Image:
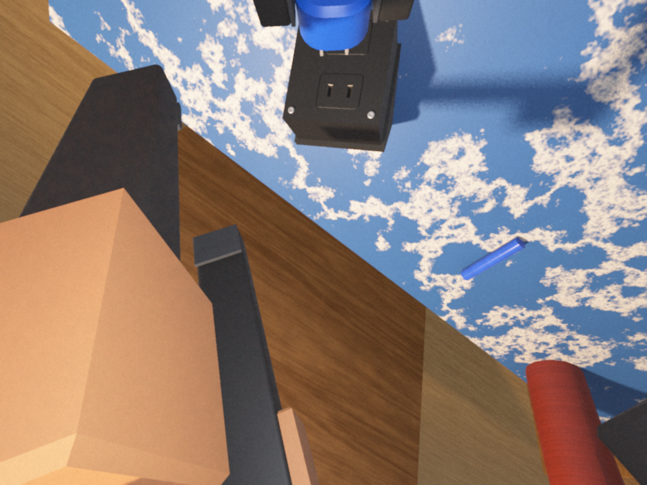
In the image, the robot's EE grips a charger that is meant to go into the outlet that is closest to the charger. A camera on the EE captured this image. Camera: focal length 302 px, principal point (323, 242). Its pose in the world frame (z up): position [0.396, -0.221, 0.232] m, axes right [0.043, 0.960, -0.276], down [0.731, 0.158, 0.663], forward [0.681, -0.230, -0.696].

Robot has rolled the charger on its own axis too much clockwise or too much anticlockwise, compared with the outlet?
anticlockwise
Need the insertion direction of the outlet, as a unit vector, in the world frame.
[0.71, 0.00, -0.70]
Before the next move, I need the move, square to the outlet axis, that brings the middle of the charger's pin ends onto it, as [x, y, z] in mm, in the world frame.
[1.3, -3.3, 1.3]
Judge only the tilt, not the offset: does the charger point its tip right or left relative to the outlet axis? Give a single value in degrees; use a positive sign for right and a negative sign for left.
-10
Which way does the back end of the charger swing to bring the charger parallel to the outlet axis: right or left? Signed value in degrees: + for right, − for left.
-10
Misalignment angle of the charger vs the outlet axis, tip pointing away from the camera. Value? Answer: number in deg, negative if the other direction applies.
5
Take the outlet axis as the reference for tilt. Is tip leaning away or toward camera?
away
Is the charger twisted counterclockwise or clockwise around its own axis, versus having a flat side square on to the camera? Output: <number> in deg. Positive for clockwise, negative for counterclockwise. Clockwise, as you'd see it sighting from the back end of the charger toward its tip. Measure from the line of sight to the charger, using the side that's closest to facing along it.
-1
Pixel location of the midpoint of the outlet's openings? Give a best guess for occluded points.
(339, 91)
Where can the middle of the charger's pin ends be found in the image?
(334, 49)
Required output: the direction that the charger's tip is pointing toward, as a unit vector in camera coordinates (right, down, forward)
[0.04, 0.03, 1.00]
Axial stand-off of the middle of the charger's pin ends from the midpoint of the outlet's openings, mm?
36 mm
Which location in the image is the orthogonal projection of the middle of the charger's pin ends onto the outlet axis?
(327, 53)
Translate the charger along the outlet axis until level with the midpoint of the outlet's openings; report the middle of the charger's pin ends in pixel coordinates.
(344, 88)
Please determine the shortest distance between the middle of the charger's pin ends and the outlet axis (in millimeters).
4
